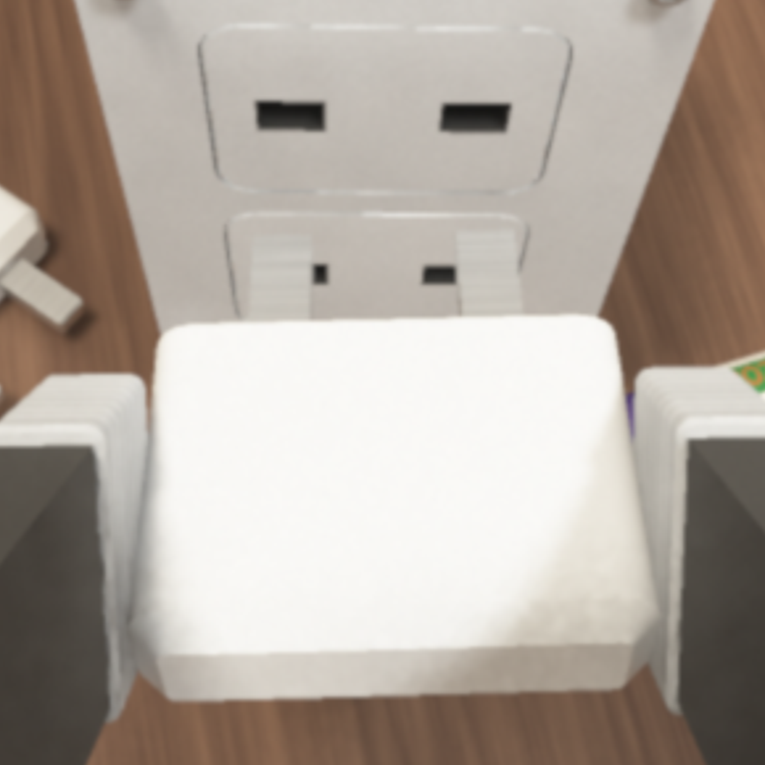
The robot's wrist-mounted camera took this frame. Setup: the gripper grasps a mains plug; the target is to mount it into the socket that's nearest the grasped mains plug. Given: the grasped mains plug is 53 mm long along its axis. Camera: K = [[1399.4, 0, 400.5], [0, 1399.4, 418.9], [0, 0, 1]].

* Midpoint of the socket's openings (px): (383, 117)
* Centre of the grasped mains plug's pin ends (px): (383, 242)
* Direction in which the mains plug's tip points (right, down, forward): [-0.03, -0.78, 0.63]
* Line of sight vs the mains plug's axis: 44 degrees
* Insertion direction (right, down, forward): [-0.02, -0.92, 0.39]
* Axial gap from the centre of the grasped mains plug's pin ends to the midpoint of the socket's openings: 20.8 mm
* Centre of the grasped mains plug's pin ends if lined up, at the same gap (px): (385, 269)
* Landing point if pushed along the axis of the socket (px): (381, 86)

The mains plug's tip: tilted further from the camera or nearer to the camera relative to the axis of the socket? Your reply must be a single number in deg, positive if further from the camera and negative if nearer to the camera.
16

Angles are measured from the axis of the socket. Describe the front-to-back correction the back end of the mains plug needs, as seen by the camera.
Leaning away from the camera

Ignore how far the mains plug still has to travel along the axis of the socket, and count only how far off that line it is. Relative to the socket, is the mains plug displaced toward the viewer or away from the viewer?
Toward the viewer

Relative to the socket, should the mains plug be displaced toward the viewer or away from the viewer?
Away from the viewer

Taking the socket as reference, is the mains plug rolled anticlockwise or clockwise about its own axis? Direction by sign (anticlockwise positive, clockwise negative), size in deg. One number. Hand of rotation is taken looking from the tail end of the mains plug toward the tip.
2
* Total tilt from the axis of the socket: 16 degrees
